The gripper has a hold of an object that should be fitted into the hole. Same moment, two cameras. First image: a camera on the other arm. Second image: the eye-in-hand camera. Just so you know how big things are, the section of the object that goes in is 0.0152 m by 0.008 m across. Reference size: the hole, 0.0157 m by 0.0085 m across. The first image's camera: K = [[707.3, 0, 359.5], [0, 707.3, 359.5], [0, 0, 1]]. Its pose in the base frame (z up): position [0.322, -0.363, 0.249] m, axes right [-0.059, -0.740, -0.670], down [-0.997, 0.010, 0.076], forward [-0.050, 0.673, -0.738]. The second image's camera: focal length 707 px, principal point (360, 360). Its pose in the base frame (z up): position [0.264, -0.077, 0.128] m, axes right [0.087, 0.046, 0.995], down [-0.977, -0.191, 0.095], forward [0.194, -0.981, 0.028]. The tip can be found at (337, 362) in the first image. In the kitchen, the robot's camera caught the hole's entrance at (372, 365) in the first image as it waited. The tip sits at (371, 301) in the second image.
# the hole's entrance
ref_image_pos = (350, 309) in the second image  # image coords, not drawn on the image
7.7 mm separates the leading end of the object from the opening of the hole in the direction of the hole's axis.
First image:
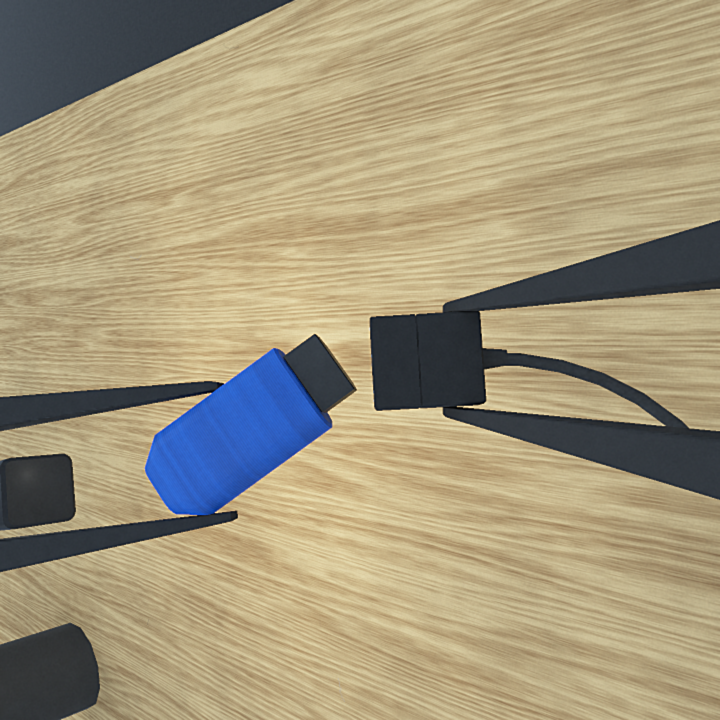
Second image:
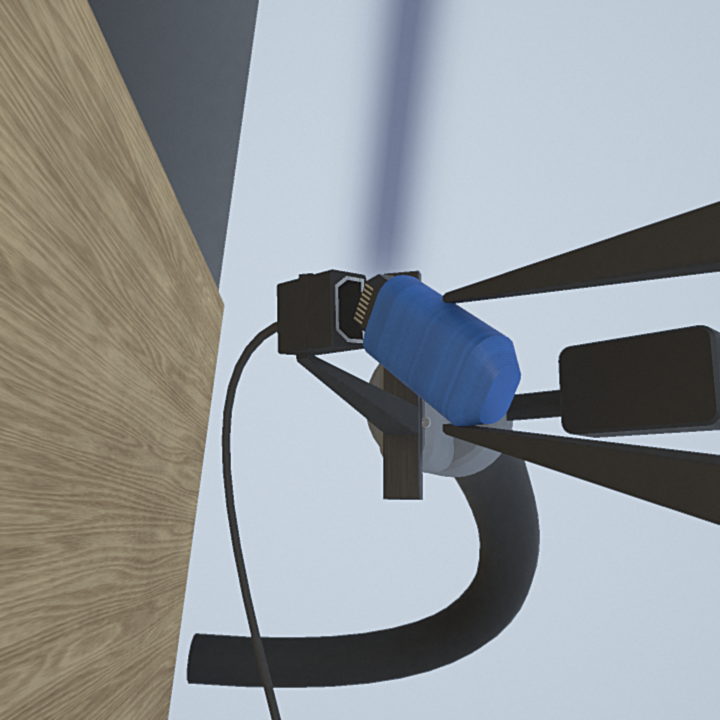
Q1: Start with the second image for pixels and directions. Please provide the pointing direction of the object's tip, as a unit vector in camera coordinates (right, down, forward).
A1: [-0.54, -0.46, 0.70]
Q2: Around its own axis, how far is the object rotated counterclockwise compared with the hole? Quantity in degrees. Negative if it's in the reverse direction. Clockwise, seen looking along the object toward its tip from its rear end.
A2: 2
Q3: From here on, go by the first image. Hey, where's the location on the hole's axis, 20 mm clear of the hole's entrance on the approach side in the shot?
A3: (283, 370)
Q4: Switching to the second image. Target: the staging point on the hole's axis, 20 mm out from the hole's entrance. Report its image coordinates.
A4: (405, 298)
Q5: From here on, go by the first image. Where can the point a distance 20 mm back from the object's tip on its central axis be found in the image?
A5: (266, 414)
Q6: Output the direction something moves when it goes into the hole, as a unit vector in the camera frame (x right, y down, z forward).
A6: [1.00, -0.06, -0.03]
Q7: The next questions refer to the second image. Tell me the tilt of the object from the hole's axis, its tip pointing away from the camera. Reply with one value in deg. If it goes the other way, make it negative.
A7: 13
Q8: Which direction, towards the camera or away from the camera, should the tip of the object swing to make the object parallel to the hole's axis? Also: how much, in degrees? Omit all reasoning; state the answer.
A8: 13 deg towards
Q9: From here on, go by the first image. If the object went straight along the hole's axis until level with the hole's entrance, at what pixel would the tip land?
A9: (371, 360)
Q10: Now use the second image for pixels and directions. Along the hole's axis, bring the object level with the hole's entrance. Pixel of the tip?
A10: (350, 305)
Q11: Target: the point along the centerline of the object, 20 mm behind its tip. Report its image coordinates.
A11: (417, 335)
